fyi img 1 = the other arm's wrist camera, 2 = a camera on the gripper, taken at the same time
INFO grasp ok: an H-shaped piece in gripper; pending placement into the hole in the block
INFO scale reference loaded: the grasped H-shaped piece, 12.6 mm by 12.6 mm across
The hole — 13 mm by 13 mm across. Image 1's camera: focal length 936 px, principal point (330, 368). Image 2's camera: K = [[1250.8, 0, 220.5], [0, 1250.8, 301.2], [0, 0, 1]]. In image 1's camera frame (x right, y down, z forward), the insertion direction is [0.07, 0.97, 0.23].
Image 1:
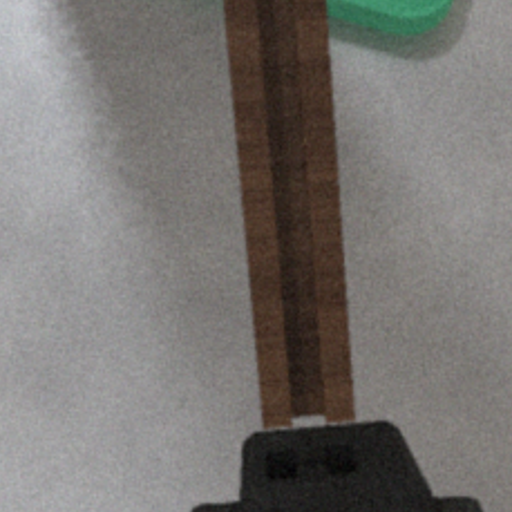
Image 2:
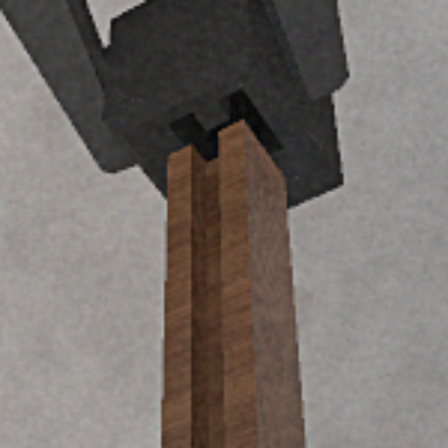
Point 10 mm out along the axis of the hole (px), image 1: (305, 394)
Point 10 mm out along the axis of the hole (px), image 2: (227, 178)
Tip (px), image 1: (306, 412)
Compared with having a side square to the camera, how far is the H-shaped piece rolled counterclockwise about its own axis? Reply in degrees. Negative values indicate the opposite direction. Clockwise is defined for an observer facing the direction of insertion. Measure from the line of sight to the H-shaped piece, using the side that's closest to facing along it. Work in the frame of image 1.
2
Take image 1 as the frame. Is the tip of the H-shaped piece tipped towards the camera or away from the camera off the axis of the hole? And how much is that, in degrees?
0°
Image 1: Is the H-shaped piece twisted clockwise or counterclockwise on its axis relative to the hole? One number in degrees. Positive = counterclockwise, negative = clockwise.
0
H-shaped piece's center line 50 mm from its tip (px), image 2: (234, 431)
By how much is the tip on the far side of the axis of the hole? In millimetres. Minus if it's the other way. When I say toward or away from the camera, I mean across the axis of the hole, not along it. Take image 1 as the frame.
0
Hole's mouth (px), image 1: (310, 461)
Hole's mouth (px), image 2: (226, 136)
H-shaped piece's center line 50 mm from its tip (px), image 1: (276, 43)
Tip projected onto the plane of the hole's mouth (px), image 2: (226, 136)
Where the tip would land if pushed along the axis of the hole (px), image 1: (310, 461)
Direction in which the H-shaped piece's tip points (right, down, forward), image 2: [-0.01, -0.71, 0.71]
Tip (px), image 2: (227, 167)
